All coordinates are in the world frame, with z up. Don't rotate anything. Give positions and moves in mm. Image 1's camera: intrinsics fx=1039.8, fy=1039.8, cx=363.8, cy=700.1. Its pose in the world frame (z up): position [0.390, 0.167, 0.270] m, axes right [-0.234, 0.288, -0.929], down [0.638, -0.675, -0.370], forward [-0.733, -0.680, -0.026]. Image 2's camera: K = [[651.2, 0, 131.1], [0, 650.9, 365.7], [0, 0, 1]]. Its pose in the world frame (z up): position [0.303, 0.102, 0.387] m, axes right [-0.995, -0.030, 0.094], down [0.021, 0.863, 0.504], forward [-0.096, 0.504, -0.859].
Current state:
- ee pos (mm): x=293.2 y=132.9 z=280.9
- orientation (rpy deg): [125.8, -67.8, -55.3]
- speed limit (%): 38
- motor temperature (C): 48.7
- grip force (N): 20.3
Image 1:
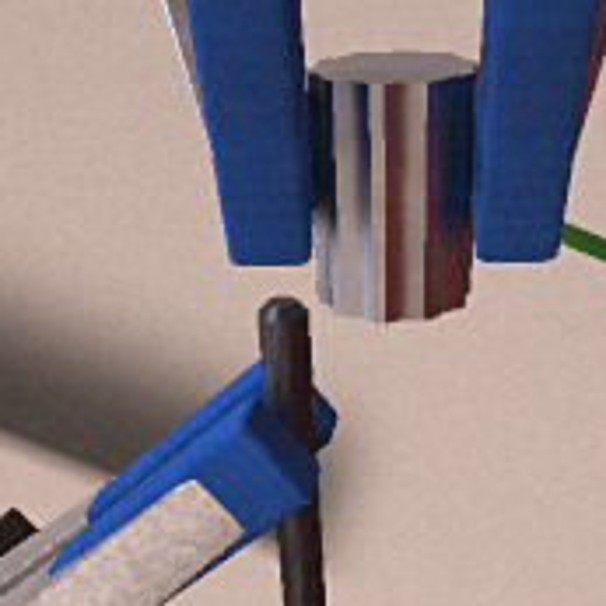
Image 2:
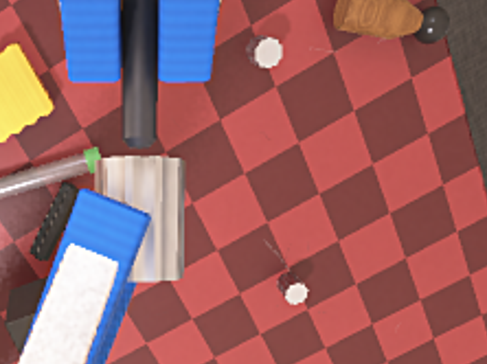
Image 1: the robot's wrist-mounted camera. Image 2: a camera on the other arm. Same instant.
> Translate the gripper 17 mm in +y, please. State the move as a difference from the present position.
x=0.0 y=17.0 z=0.0

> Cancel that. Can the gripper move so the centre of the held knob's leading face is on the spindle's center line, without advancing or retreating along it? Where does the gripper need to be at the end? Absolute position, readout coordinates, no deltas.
x=294.6 y=129.4 z=291.3
